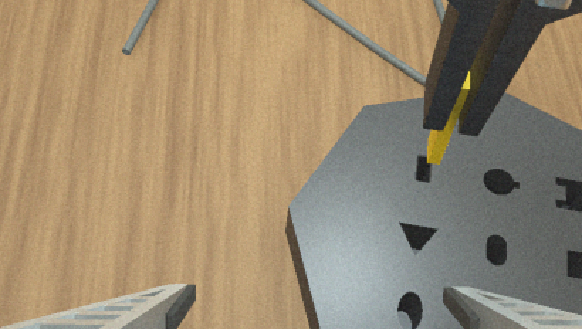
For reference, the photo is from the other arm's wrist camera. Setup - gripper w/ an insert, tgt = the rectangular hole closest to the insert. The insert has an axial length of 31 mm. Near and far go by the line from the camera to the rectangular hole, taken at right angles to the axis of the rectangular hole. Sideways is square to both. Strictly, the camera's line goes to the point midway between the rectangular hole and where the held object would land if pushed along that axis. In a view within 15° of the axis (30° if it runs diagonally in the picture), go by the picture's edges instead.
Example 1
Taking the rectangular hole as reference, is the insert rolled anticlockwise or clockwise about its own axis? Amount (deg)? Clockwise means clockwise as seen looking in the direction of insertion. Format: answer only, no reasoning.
3 degrees anticlockwise
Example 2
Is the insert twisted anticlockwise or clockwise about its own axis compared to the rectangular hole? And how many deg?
3 degrees anticlockwise
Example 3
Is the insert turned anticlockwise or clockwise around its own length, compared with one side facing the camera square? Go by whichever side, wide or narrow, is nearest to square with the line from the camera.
Anticlockwise
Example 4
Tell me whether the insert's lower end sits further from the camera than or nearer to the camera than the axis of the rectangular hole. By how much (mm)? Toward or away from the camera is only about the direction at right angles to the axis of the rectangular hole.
3.9 mm nearer
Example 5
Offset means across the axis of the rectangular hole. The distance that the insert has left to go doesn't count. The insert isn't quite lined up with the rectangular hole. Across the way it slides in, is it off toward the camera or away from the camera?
toward
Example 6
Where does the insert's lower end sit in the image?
[433, 151]
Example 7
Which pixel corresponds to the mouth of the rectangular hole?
[423, 168]
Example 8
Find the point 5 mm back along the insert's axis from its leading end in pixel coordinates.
[437, 140]
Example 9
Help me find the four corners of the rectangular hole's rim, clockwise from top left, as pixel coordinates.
[418, 155], [431, 157], [429, 181], [416, 179]
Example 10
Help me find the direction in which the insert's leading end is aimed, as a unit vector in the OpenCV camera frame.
[-0.06, 0.53, 0.84]
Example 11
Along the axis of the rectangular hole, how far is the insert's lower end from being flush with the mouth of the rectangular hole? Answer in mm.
14.6 mm
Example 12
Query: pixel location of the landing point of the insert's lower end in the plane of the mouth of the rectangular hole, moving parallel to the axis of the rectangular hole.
[422, 178]
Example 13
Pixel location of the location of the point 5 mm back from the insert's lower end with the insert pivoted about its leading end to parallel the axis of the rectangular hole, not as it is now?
[438, 141]
